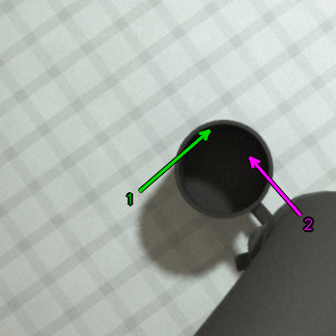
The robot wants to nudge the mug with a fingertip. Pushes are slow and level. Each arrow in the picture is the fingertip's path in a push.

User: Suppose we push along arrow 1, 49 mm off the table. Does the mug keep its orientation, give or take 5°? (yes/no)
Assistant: no
